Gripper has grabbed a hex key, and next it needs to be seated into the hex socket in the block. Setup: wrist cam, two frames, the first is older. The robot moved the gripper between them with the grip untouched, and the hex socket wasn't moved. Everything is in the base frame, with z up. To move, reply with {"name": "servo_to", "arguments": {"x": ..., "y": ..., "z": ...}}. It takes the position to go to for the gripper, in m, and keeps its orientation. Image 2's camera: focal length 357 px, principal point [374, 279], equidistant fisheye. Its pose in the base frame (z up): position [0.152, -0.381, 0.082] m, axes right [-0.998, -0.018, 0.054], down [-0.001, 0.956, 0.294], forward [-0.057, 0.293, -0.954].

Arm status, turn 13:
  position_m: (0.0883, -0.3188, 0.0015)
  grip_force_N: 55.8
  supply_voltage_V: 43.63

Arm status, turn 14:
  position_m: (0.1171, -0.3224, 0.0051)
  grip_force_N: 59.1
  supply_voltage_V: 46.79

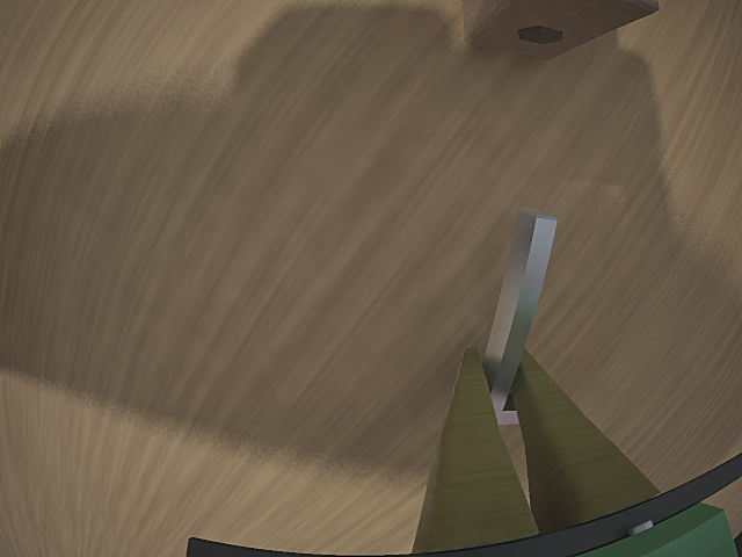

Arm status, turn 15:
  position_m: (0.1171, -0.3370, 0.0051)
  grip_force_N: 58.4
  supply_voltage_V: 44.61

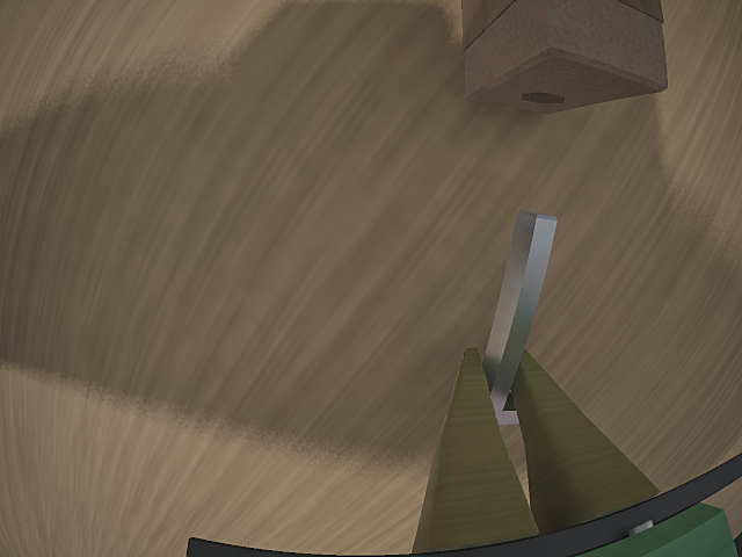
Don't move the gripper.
{"name": "servo_to", "arguments": {"x": 0.1171, "y": -0.3370, "z": 0.0051}}
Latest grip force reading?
58.4 N
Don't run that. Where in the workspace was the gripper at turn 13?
(0.0883, -0.3188, 0.0015)
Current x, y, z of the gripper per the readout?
(0.1171, -0.3370, 0.0051)
